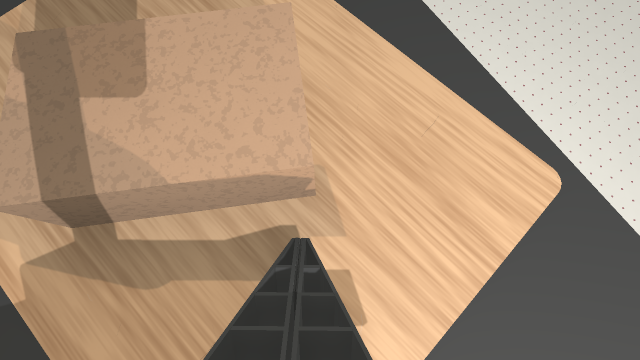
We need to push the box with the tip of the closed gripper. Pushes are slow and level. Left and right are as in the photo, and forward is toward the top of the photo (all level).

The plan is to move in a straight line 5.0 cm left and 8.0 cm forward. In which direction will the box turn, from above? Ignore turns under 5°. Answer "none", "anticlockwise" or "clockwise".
anticlockwise

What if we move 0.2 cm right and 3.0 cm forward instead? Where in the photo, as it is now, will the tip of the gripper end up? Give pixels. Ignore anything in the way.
(305, 190)
